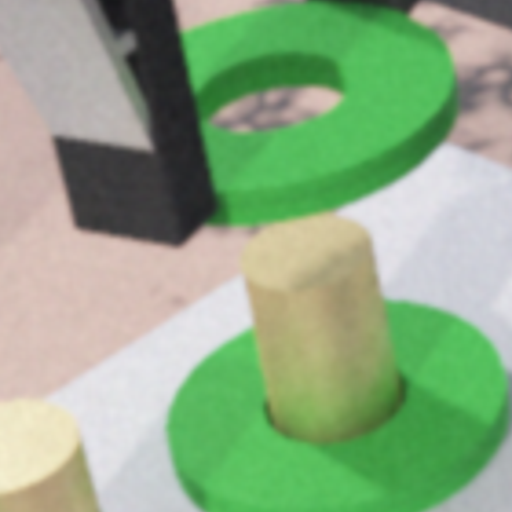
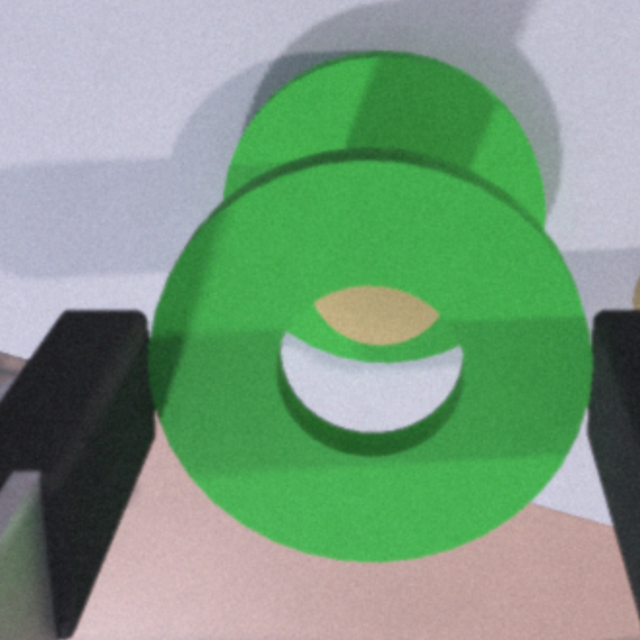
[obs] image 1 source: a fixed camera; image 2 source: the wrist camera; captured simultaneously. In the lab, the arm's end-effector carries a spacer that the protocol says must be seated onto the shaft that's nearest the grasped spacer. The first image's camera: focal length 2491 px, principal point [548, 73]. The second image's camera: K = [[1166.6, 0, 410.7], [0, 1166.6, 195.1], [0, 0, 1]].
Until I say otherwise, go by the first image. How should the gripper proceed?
It's lined up and straight, so slide it straight on.
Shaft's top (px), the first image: [306, 251]
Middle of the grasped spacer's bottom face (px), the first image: [279, 126]
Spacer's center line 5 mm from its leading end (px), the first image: [272, 91]
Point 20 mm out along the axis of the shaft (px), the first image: [279, 114]
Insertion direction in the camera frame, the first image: [0.12, 0.86, 0.49]
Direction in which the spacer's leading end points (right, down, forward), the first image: [0.12, 0.86, 0.49]
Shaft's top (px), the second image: [379, 280]
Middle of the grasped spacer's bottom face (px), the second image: [372, 351]
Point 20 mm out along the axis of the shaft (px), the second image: [374, 354]
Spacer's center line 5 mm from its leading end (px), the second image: [370, 373]
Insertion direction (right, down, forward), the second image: [0.00, -0.31, 0.95]
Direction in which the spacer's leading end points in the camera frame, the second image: [0.00, -0.31, 0.95]
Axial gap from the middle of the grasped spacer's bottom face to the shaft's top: 18 mm
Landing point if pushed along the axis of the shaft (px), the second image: [376, 285]
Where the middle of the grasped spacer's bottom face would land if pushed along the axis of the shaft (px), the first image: [303, 249]
